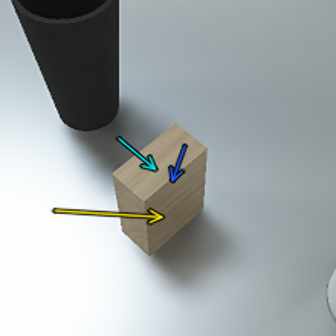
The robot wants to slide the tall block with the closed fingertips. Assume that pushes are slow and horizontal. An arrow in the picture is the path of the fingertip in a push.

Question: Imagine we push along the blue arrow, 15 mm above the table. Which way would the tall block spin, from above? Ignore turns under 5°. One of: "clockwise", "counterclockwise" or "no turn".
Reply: no turn
